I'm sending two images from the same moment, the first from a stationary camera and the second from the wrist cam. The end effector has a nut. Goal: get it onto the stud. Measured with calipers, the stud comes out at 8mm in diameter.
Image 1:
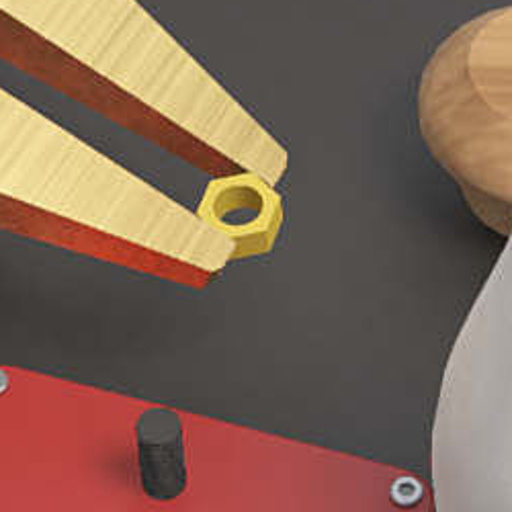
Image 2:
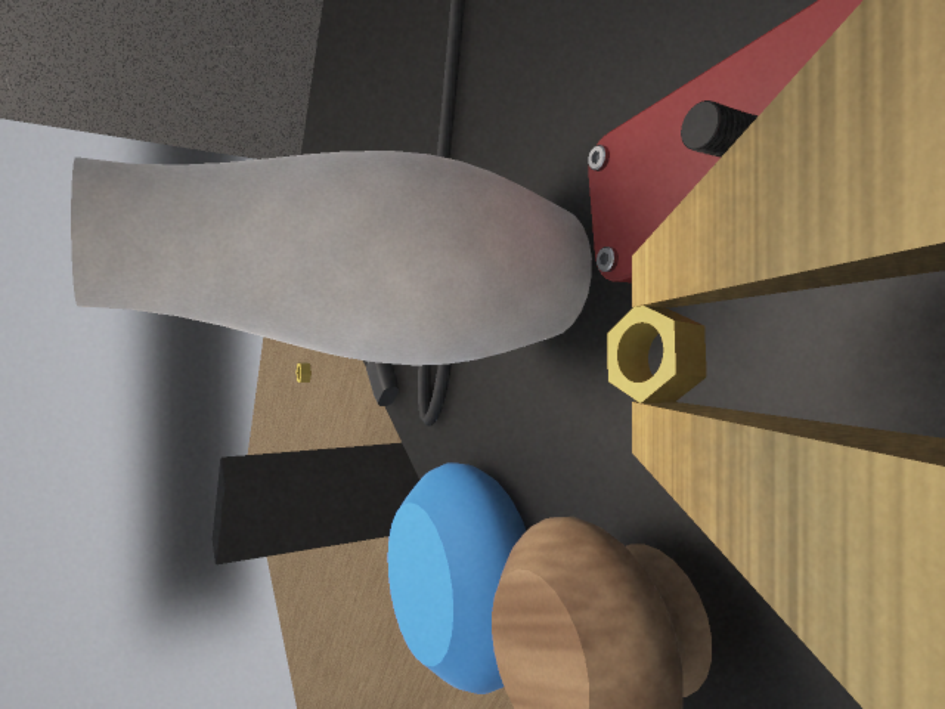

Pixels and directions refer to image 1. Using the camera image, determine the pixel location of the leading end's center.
(241, 227)
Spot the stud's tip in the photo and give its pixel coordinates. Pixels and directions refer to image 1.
(158, 424)
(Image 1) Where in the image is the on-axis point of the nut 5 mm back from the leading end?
(239, 211)
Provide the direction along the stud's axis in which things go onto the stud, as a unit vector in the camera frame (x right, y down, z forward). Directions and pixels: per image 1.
[-0.04, 0.65, 0.76]
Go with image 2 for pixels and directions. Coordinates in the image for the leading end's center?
(670, 356)
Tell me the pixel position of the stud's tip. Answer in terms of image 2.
(698, 125)
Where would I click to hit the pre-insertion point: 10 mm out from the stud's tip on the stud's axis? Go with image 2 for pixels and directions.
(655, 112)
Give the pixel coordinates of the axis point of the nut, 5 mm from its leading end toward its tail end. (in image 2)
(647, 353)
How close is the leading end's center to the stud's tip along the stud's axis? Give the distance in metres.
0.0095 m
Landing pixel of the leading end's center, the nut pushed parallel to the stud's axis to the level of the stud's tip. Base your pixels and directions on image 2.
(712, 356)
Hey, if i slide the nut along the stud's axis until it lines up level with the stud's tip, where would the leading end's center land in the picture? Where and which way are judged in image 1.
(243, 261)
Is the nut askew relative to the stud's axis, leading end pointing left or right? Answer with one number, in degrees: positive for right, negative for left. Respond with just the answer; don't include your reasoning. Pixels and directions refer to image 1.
+4
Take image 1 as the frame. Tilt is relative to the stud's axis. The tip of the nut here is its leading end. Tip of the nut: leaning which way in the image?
Right
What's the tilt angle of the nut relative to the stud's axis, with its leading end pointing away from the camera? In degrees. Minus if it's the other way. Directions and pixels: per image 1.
+4
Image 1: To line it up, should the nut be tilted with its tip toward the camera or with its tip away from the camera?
Tilt it 4° with its tip toward the camera.
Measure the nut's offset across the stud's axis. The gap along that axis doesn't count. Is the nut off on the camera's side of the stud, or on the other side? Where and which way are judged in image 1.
the other side
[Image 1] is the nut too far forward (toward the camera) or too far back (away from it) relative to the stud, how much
too far back, 33.9 mm
